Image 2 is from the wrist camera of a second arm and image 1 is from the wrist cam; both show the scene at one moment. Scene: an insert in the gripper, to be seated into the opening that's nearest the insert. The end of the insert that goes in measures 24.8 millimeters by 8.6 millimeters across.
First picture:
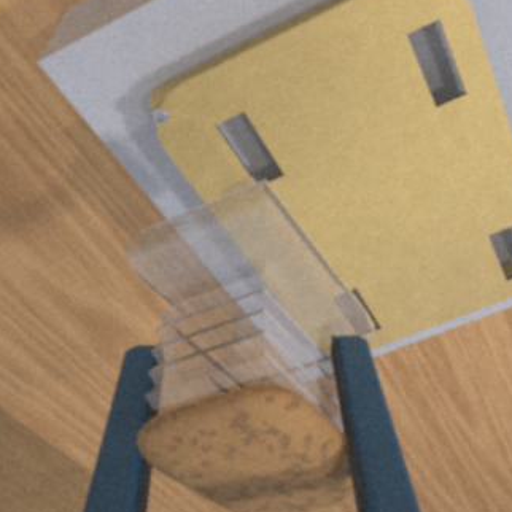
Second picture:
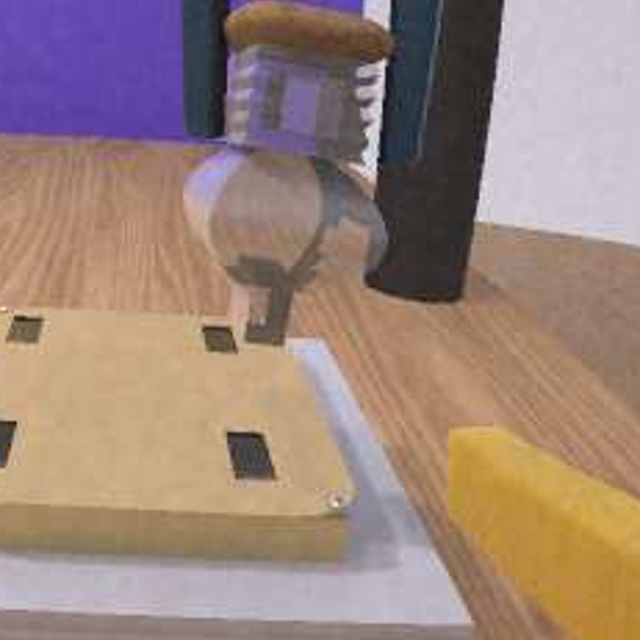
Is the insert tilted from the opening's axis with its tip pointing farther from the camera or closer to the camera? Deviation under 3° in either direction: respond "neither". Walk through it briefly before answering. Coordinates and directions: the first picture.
If it were straight, the insert would be seen about 39° from end-on
It's seen about 46° from end-on
Its back end leans 46 - 39 = 7° farther from the camera, so its tip points closer to the camera
=> Closer

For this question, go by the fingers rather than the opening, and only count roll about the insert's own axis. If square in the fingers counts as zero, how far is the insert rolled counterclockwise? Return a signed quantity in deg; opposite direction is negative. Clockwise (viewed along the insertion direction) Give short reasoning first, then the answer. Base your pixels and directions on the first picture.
Across its tip, its midline runs from (247,215) to (274,205)
Square in the fingers, that would run from (245,210) to (275,210)
So it's rolled about 29° counterclockwise
=> 29

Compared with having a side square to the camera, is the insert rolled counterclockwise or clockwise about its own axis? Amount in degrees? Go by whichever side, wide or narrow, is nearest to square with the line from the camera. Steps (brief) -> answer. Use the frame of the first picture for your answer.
Across its tip, its midline runs from (247,215) to (274,205)
Square to the camera, that would run from (245,210) to (275,210)
So it's rolled about 28° counterclockwise
=> 28° counterclockwise

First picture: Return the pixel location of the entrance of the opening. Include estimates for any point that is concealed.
(251,151)

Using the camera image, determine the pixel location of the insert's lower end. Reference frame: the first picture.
(260,210)

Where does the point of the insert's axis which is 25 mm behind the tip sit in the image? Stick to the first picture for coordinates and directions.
(261,287)

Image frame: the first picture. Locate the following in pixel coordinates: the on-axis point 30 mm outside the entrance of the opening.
(253,213)

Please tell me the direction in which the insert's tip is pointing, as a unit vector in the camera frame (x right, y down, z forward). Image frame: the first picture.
[-0.06, -0.70, 0.71]

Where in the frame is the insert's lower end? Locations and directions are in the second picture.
(254,332)

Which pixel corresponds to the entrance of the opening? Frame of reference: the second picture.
(250,454)

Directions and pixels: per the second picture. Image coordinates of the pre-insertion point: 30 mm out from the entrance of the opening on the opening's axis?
(264,332)

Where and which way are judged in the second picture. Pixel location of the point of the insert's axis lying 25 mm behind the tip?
(272,221)

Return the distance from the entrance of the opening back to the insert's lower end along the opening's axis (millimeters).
29.7

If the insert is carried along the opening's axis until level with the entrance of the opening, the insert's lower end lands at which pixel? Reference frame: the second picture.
(240,454)

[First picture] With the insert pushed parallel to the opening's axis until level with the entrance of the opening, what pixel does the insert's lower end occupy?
(257,148)
